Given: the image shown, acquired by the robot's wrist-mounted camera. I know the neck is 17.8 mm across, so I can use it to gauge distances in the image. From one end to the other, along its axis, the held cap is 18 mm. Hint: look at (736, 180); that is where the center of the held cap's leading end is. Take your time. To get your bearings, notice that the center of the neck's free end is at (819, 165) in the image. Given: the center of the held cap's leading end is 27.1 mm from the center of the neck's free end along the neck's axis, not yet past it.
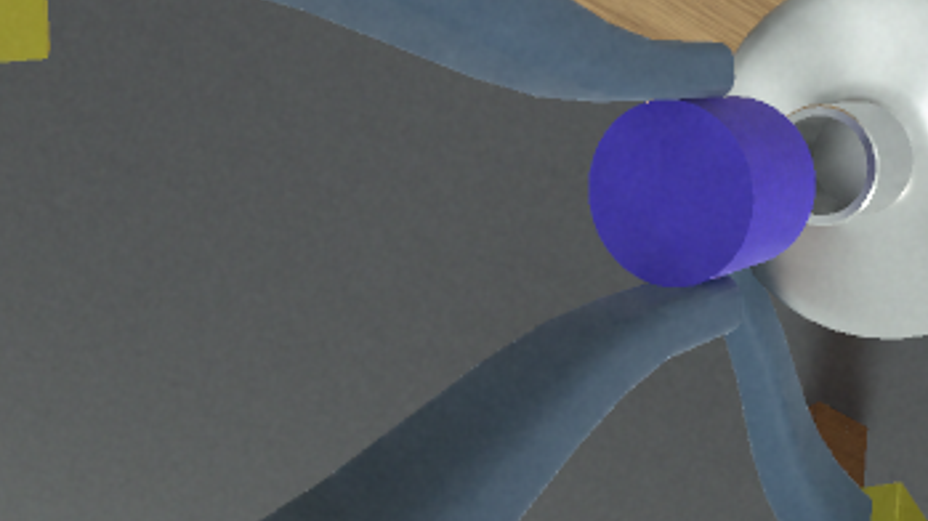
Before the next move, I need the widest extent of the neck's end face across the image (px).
122 px
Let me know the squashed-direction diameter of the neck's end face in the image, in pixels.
114 px
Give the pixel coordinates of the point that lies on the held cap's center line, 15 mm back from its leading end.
(678, 191)
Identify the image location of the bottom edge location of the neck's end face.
(830, 225)
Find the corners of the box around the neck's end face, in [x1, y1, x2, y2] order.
[763, 104, 878, 225]
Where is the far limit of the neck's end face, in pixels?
(764, 175)
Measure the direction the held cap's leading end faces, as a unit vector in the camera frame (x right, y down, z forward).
[0.52, -0.07, 0.85]
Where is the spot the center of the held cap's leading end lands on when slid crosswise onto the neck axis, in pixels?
(736, 180)
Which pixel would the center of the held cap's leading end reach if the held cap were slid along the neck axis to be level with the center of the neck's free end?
(819, 165)
